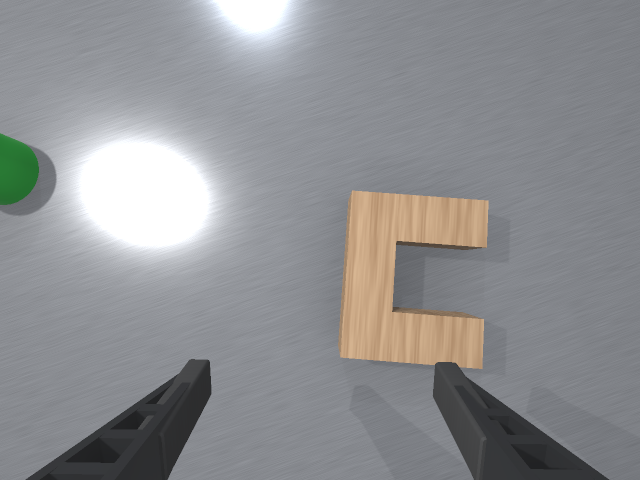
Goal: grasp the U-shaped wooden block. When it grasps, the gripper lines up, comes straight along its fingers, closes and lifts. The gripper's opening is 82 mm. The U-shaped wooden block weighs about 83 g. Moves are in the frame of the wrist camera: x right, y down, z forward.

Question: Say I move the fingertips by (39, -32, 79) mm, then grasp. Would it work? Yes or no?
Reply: Yes

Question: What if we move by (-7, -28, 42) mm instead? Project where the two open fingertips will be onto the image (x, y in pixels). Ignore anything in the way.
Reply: (224, 286) and (390, 288)

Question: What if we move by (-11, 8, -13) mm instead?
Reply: (164, 417) and (413, 420)

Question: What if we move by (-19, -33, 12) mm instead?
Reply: (173, 282) and (375, 284)
